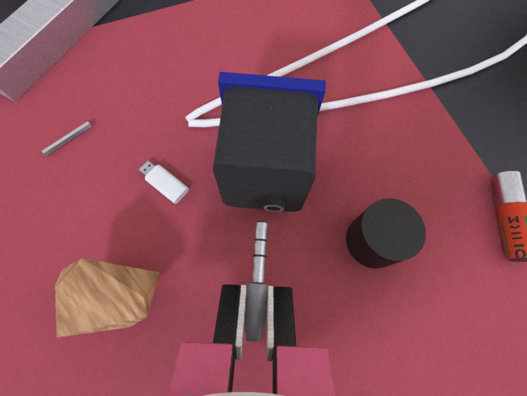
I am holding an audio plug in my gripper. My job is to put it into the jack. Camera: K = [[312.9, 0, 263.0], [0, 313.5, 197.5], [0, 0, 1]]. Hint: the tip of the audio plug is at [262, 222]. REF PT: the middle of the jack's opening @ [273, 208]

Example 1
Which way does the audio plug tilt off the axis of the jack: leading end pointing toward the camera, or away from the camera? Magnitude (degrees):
0°

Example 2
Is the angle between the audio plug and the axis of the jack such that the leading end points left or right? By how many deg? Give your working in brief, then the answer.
Leading end at [262, 222]
50 mm back along its center line: [254, 331]
If it were straight, that would be at [252, 331]
The difference has a component of 2.0 px right
At about 2.26 px/mm, that's 2.0 / 2.26 = 0.9 mm
Its back end leans asin(0.9 / 50) = 1° that way, so its leading end points left
Final answer: left, 1°

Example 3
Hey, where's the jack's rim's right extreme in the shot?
[280, 209]

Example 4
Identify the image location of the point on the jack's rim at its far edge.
[273, 210]

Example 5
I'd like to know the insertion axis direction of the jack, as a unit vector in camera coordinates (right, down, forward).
[0.09, -0.94, 0.34]

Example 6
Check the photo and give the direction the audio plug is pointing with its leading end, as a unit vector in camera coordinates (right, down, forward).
[0.07, -0.94, 0.34]

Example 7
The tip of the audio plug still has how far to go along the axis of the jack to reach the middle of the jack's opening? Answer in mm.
7.5 mm

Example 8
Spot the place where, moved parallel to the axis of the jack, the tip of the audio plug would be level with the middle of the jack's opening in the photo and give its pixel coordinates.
[263, 207]

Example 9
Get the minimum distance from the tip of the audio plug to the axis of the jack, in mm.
5.1 mm
